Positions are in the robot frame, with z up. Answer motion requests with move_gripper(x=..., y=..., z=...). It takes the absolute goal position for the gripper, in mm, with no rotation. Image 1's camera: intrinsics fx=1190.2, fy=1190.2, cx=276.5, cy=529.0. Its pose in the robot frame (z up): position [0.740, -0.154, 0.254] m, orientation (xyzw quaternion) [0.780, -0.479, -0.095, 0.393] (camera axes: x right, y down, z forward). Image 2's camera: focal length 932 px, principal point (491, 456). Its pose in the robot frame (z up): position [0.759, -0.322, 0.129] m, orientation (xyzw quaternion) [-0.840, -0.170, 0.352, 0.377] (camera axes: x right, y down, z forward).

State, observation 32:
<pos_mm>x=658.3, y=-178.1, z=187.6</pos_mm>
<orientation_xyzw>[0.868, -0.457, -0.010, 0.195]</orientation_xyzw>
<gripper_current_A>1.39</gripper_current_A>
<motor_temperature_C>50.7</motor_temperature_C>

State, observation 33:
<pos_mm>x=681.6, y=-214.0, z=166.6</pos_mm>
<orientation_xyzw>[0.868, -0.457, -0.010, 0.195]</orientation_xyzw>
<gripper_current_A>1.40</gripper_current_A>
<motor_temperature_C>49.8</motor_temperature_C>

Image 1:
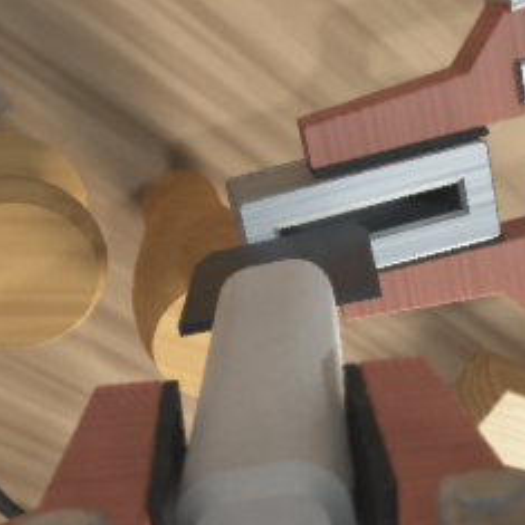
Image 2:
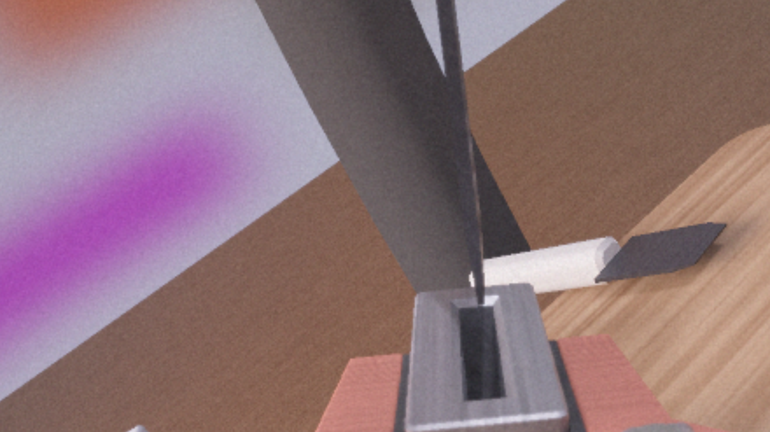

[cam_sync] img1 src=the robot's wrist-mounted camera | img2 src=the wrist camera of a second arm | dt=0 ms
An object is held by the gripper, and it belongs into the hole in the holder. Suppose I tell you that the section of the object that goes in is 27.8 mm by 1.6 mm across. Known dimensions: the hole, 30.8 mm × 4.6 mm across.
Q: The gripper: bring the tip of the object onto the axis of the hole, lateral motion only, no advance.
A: move_gripper(x=691.3, y=-225.9, z=167.6)
